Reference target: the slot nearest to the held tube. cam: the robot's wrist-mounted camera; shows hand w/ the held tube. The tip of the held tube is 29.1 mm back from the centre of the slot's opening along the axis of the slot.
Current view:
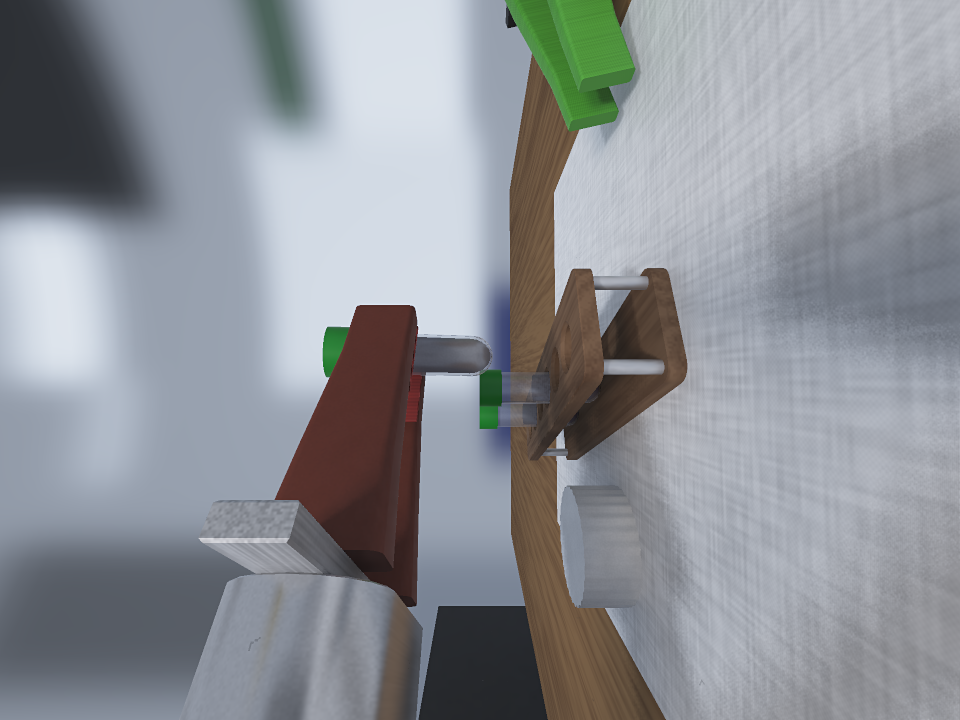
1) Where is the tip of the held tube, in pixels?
(491, 356)

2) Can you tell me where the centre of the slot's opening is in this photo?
(565, 347)

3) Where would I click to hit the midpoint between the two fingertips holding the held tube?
(394, 343)

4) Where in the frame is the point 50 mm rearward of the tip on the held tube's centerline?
(358, 352)

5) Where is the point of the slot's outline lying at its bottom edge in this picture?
(565, 370)

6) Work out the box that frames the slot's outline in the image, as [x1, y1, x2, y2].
[561, 324, 570, 370]

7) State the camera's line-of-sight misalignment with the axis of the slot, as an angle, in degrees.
78 degrees

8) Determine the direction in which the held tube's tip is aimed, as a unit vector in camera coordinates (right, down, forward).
[0.99, 0.03, 0.15]

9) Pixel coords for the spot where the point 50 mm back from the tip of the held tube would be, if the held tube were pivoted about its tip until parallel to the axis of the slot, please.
(362, 356)

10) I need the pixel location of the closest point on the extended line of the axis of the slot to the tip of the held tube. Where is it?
(491, 347)

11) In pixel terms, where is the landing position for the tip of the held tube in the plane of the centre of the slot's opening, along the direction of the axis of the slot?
(566, 356)

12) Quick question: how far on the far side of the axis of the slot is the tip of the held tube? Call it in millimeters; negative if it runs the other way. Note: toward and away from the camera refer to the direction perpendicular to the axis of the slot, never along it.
-2.7

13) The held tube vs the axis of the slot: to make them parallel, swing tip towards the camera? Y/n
yes

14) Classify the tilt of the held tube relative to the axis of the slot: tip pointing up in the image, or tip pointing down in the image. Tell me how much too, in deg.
down, 2 degrees

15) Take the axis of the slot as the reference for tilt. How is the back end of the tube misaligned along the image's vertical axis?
Tilted up

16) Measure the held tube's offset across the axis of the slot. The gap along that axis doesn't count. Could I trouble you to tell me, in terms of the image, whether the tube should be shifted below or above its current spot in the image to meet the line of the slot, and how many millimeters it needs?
Above, 3.5 mm

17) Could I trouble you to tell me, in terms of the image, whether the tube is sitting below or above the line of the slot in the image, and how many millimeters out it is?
Below, 3.5 mm

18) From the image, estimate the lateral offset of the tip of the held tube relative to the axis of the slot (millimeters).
4.5 mm

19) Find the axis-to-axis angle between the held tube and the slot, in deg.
9 degrees
